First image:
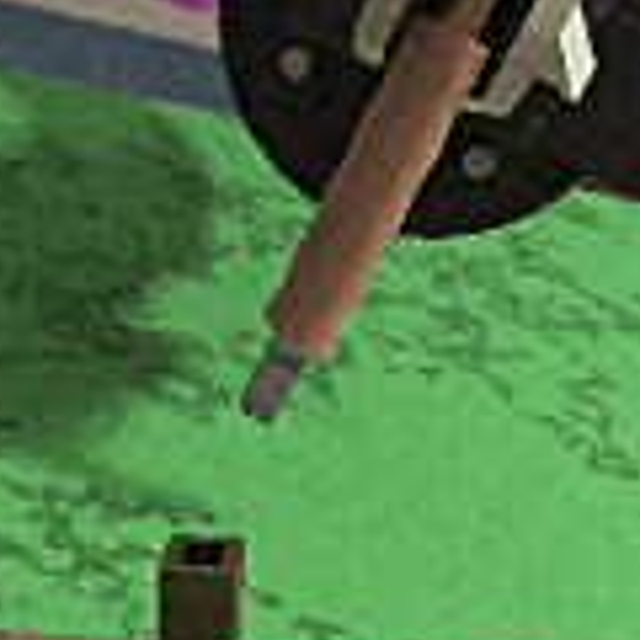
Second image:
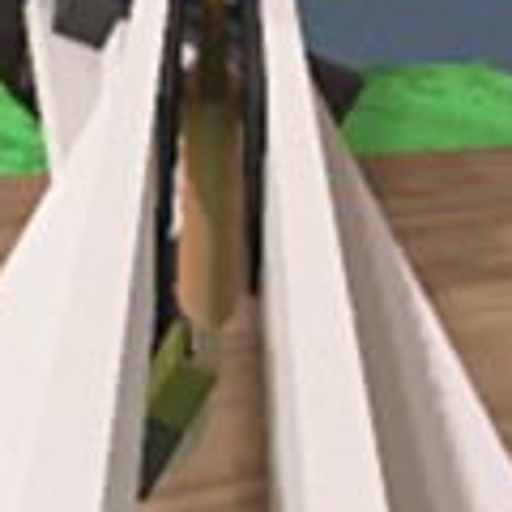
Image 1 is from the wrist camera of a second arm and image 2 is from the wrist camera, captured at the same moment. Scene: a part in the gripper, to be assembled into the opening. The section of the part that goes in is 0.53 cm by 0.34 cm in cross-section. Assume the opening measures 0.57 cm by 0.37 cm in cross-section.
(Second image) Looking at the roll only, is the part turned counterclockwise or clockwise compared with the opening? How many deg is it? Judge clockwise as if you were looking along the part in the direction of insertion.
Unclear from this view: probably between 10 degrees clockwise and 29 degrees counterclockwise. A closer look or another angle would help.
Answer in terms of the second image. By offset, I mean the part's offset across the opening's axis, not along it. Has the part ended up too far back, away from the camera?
No
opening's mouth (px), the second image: [198, 347]
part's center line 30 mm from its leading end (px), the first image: [409, 117]
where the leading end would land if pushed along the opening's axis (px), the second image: [173, 407]
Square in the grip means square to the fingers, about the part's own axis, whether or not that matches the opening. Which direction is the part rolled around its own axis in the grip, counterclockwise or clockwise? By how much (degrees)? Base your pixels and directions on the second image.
Unclear from this view: probably between 16 degrees clockwise and 22 degrees counterclockwise. A closer look or another angle would help.
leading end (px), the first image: [255, 411]
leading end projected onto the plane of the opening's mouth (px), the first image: [254, 504]
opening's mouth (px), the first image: [201, 553]
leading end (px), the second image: [206, 350]
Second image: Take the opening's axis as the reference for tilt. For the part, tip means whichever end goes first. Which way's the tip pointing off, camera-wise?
Away from the camera.
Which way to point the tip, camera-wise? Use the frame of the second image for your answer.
Toward the camera.
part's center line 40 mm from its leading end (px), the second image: [212, 60]
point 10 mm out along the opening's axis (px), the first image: [201, 446]
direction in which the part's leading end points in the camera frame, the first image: [-0.44, 0.82, 0.36]
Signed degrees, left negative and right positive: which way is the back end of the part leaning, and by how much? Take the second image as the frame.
-24°
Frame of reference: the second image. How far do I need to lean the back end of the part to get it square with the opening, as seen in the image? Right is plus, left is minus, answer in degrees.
24°
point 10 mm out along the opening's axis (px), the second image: [231, 291]
